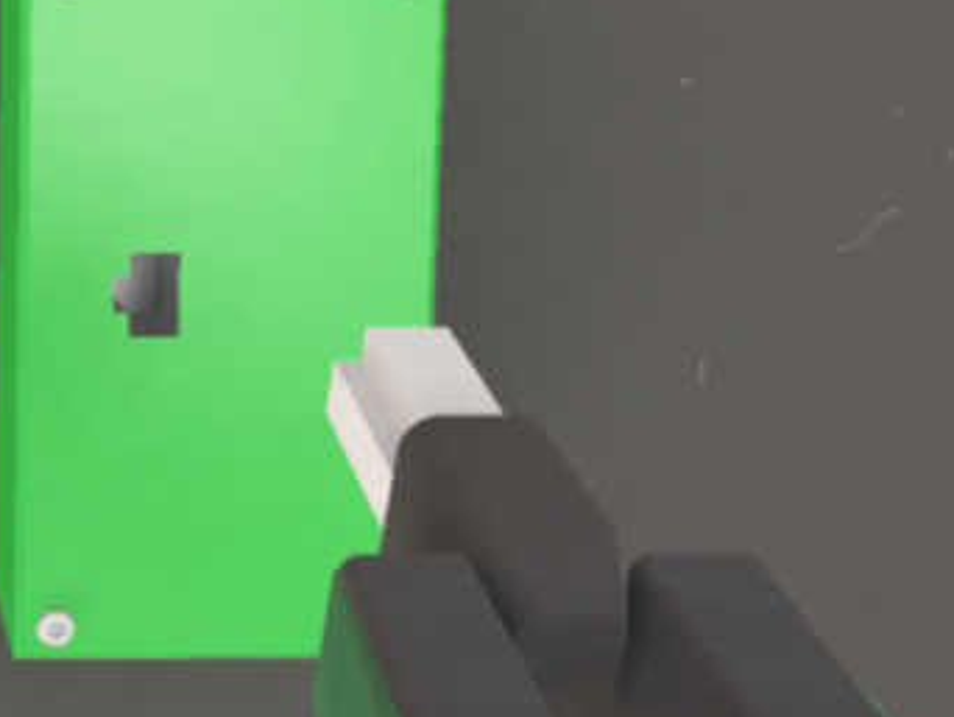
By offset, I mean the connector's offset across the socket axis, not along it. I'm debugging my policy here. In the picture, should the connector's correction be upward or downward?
Downward
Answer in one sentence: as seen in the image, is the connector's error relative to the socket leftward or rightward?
Its error is rightward.
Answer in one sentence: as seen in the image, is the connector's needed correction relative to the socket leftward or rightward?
Its needed correction is leftward.
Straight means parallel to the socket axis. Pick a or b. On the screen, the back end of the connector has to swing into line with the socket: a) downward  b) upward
b
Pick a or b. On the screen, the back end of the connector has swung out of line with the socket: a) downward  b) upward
a
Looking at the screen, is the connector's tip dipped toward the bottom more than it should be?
No
